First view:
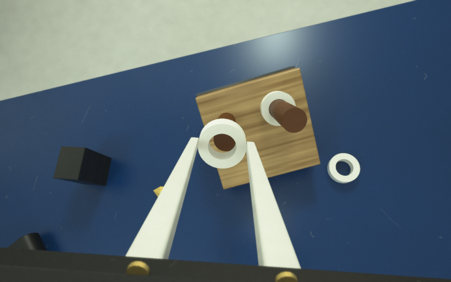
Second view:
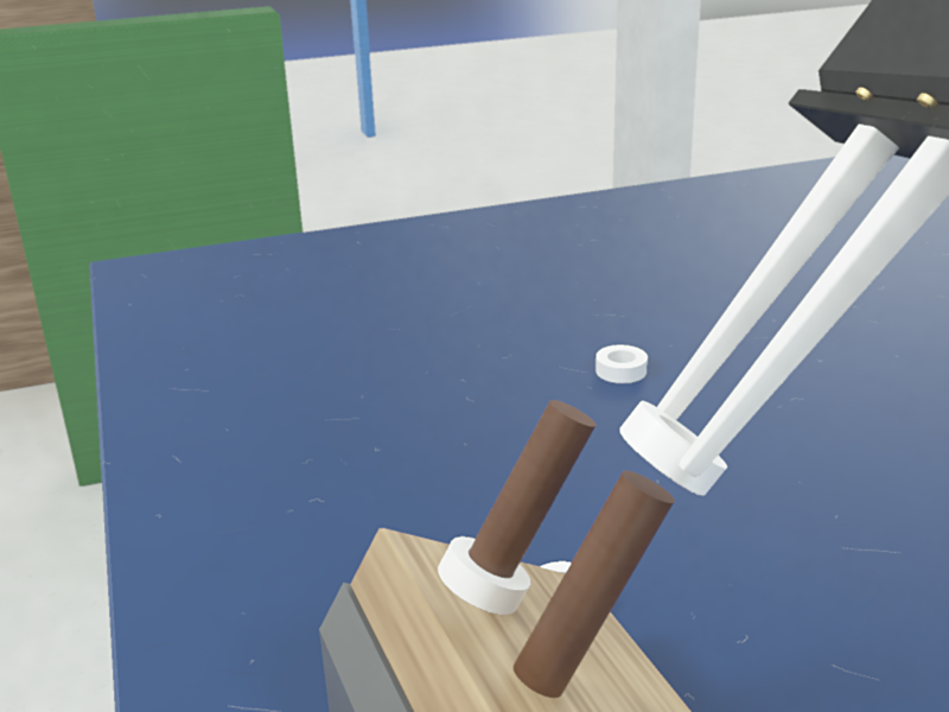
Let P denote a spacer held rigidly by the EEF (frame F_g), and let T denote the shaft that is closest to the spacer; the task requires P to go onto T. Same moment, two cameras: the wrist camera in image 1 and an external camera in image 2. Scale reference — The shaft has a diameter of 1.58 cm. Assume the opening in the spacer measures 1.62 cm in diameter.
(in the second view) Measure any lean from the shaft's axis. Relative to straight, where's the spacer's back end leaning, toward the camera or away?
It's leaning away from the camera.
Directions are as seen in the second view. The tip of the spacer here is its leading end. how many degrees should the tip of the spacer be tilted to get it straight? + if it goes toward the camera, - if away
-4°
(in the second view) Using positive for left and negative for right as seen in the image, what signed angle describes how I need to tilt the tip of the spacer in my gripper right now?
-8°
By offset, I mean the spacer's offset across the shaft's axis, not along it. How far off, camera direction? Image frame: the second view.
2.3 mm too close to the camera.
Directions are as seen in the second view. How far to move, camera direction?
2.3 mm away from the camera.
